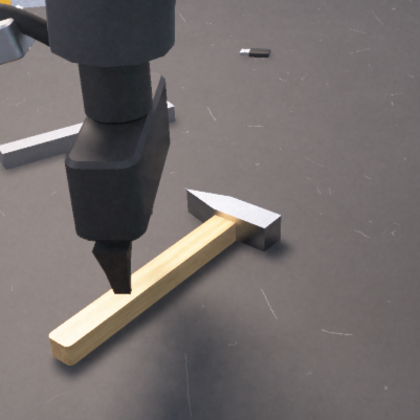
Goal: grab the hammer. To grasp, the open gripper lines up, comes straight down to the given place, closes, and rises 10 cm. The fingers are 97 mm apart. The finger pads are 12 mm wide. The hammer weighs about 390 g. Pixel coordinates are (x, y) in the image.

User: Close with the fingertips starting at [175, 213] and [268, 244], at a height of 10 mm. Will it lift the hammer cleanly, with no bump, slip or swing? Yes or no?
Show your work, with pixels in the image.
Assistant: Way in: clear.
The fingers overlap it by 14 mm from their tips.
Width at the pads: 58 mm
Once gripped, the pads press on it about 5° from head-on.
Weight: about 390 g
Center of mass: [227, 226], 8 mm horizontally from the middle of where it's gripped
The pads can hold that.
Answer: Yes
